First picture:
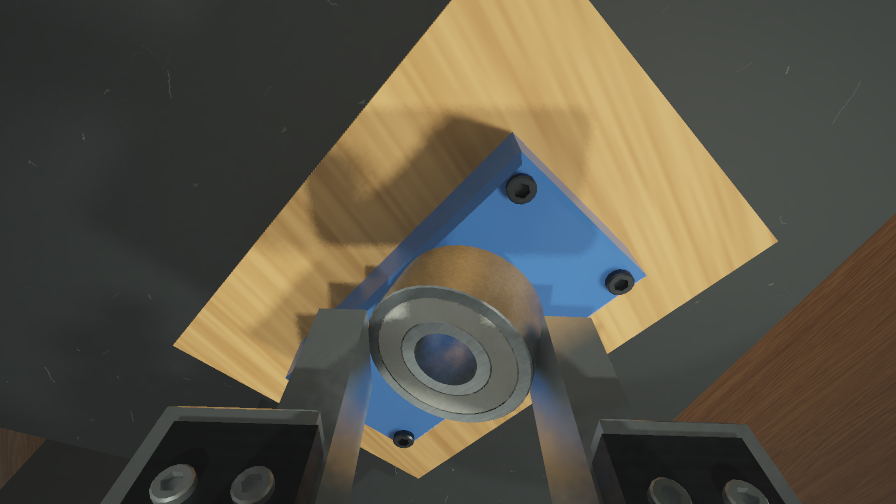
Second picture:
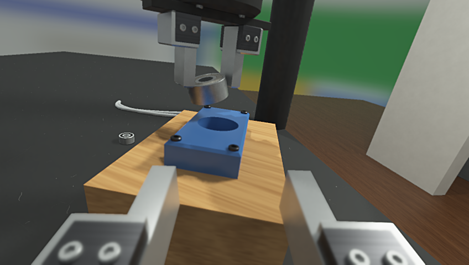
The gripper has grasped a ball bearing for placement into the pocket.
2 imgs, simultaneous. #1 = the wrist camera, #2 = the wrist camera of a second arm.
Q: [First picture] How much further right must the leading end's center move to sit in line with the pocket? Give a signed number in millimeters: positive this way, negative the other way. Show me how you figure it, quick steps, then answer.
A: Leading end at (467, 312), pocket at (454, 335)
Gap along the axis ≈ 16.4 mm
Pushed straight in, it lands at (465, 271)
Its miss has a component of 12.6 px right
Scale that way ≈ 3.8 px/mm
Offset = 12.6 / 3.8 = 3.3 mm
Answer: -3.3
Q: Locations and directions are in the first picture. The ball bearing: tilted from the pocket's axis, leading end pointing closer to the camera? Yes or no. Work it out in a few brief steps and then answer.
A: Leading end at (467, 312)
10 mm back along its center line: (453, 341)
If it were straight, that would be at (469, 343)
The difference has a component of 1.2 px closer to the camera
At about 3.81 px/mm, that's 1.2 / 3.81 = 0.3 mm
Its rear end leans asin(0.3 / 10) = 2° that way, so its leading end points farther from the camera
Answer: no
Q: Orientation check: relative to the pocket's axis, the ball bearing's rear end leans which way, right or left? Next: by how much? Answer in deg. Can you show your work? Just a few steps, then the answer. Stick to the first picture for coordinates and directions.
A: Leading end at (467, 312)
10 mm back along its center line: (453, 341)
If it were straight, that would be at (469, 343)
The difference has a component of 15.4 px left
At about 5.05 px/mm, that's 15.4 / 5.05 = 3.0 mm
Its rear end leans asin(3.0 / 10) = 17° that way, so its leading end points right
Answer: 17 deg left
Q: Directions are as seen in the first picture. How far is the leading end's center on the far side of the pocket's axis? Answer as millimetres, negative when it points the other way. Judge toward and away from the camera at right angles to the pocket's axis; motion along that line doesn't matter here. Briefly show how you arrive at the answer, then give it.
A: The first picture: leading end at (467, 312), pocket at (454, 335)
The second picture: leading end at (209, 97), pocket at (218, 123)
Let g be the gap along the axis, d the offset away from the first picture's camera, and s the offset to the right in the first picture
s ≈ 3.3 mm
In the first picture it looks -4.9 mm out along the axis: 0.66 g + 0.75 d - 0.02 s = -4.9
In the second picture it looks 21.6 mm out along the axis: 0.94 g - 0.27 d + 0.19 s = 21.6
Solving: g = 16.3 mm, d = -20.8 mm
Answer: -20.8
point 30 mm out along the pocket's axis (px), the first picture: (455, 429)
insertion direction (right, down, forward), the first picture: [0.00, -0.51, 0.86]
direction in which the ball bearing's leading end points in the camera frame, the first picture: [0.31, -0.46, 0.83]
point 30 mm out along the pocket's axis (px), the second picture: (222, 85)
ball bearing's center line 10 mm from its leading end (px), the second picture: (207, 85)
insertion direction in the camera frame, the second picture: [-0.11, 0.91, 0.39]
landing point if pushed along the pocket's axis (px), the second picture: (208, 115)
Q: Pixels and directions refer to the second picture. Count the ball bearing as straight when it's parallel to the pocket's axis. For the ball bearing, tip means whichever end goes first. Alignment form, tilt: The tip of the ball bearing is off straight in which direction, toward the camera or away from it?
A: The tip is off straight by 9° away from the camera.
